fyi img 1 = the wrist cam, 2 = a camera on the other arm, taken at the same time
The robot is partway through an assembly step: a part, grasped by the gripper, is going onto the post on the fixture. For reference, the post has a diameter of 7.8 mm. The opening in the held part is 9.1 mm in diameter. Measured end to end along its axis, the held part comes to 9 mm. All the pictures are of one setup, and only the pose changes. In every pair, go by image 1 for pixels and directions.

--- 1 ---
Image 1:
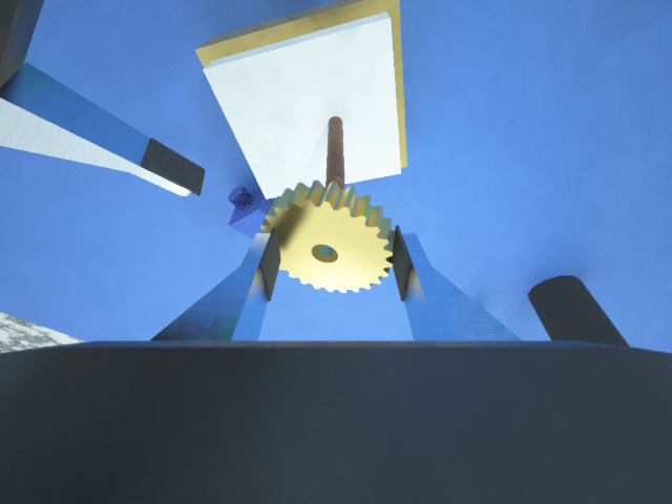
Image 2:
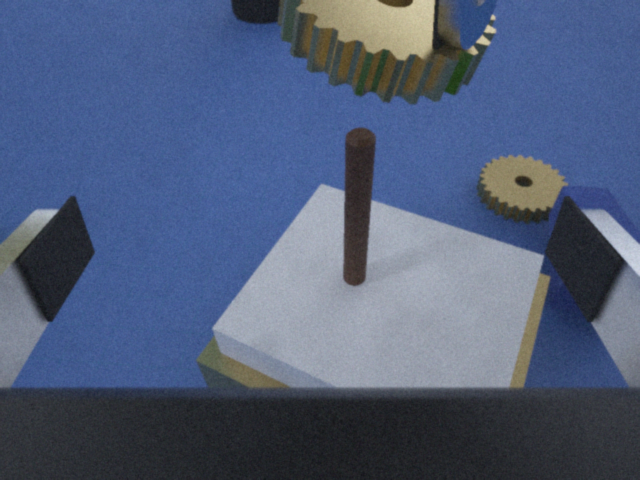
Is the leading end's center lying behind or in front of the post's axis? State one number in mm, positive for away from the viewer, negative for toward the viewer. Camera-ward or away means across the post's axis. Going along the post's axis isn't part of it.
3
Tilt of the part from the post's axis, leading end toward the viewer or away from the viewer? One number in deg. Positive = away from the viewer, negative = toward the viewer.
-3
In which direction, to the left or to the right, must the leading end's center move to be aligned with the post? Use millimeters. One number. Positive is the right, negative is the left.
1
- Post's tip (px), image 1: (335, 186)
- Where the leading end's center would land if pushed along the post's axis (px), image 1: (331, 193)
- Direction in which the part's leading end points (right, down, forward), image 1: [0.22, -0.74, 0.64]

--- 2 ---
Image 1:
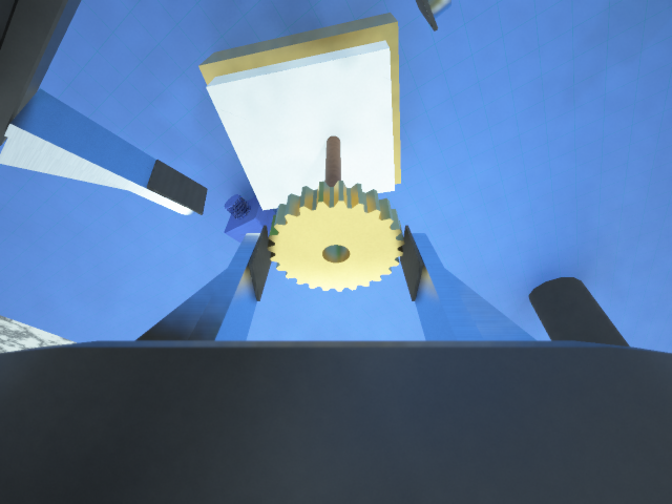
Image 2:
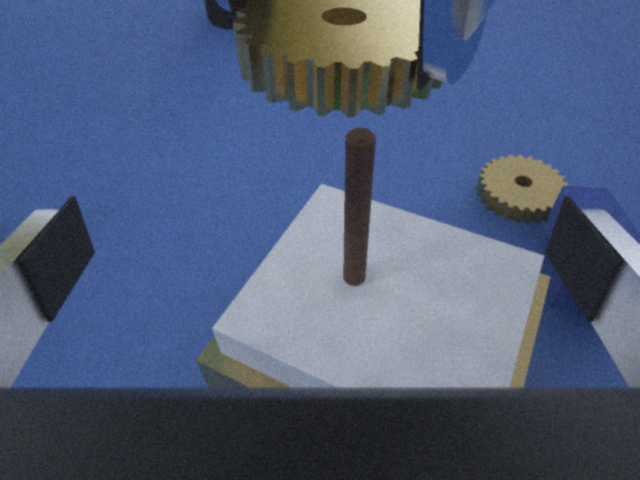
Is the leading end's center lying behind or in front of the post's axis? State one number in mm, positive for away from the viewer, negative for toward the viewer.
-6
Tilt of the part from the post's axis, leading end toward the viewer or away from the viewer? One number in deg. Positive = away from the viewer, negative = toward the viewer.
-2
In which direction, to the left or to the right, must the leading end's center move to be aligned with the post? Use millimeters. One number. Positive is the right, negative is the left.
-1
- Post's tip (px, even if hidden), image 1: (332, 209)
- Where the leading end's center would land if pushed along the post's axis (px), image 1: (336, 196)
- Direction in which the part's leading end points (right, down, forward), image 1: [0.00, -0.76, 0.65]

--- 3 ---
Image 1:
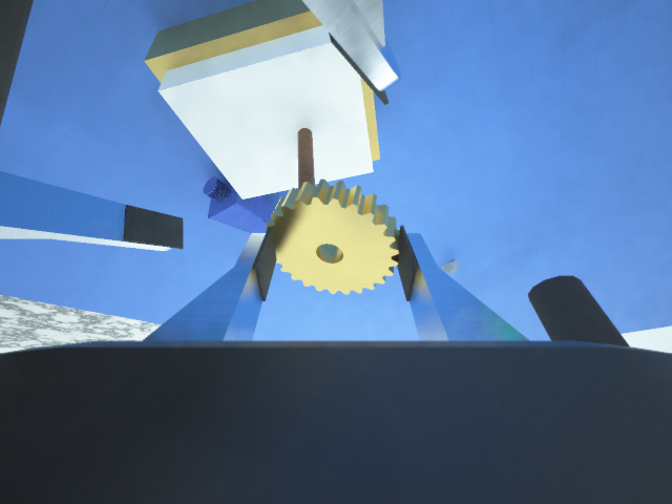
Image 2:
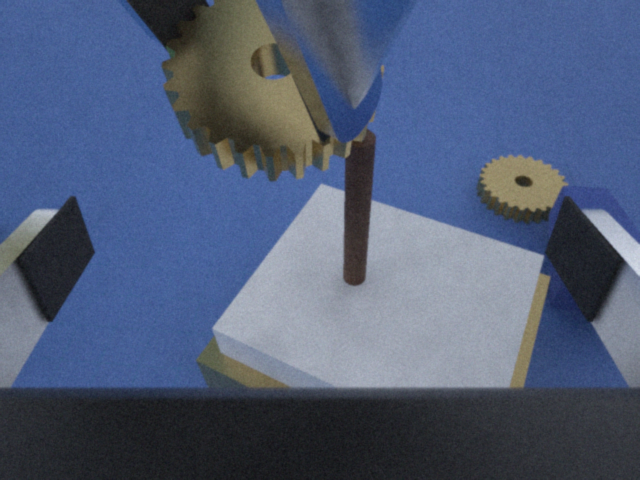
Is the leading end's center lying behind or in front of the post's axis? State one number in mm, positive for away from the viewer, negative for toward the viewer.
-18
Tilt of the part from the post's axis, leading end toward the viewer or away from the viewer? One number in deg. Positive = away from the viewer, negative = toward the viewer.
14
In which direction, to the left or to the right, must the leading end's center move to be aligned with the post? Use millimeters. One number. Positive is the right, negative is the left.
-10
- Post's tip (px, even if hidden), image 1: (308, 226)
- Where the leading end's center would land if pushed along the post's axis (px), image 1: (331, 197)
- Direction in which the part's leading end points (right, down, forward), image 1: [0.18, -0.71, 0.68]
